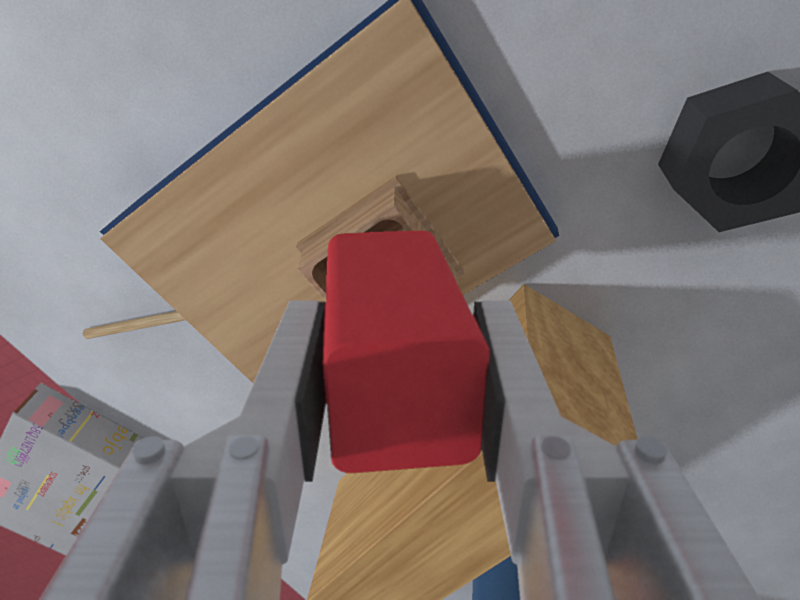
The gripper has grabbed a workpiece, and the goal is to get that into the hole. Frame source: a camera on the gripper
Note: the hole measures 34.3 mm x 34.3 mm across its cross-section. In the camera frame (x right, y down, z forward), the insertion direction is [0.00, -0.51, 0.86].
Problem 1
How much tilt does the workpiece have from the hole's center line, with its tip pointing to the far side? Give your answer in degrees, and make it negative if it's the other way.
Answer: 5

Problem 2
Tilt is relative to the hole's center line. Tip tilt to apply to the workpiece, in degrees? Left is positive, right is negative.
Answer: -6°

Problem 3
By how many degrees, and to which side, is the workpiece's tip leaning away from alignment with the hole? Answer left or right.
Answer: 6 degrees, left

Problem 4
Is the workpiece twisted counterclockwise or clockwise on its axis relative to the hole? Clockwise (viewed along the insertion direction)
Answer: clockwise

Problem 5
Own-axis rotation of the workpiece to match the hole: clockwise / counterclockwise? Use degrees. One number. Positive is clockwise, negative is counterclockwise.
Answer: -35

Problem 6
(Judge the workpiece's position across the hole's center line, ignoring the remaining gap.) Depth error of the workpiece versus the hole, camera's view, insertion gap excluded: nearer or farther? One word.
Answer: nearer

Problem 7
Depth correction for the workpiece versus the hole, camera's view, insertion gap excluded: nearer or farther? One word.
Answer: farther

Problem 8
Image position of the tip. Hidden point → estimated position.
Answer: [383, 281]

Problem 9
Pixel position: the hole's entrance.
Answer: [379, 282]

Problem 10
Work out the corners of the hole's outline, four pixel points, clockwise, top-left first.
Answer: [305, 270], [392, 213], [452, 293], [368, 342]

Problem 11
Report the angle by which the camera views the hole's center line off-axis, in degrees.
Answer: 29

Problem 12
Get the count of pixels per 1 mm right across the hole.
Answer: 3.1

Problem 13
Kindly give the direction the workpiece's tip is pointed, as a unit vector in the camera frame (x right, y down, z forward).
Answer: [-0.10, -0.43, 0.90]

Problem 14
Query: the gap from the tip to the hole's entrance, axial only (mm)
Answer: 6

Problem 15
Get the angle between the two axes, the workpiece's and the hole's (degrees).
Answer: 8
